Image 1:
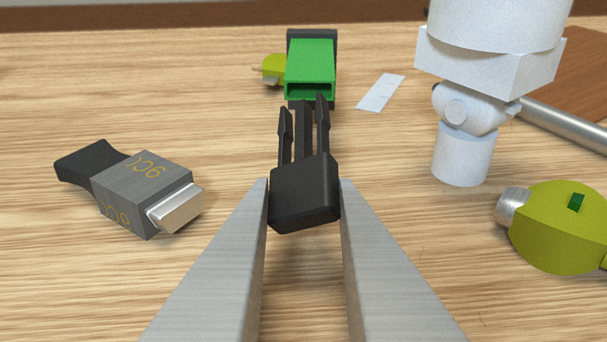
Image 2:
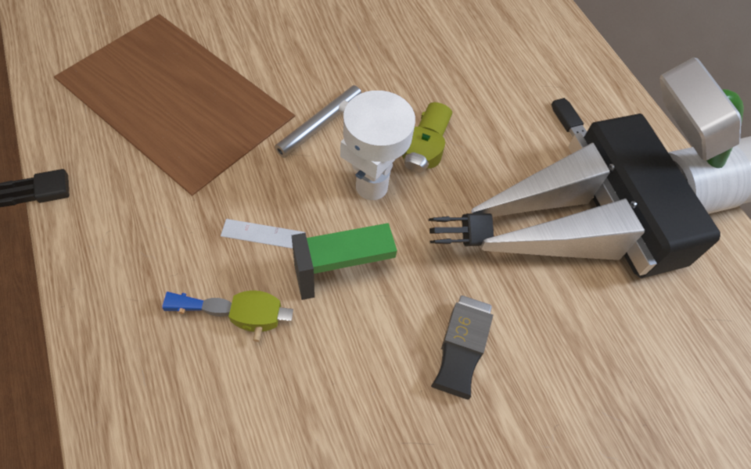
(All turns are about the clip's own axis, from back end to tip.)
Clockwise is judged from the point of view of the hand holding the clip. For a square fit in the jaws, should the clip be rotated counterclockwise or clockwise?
Clockwise

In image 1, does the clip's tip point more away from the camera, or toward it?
Away

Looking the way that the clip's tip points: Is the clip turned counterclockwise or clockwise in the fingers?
Counterclockwise

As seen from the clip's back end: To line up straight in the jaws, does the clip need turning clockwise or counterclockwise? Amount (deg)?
28 deg clockwise
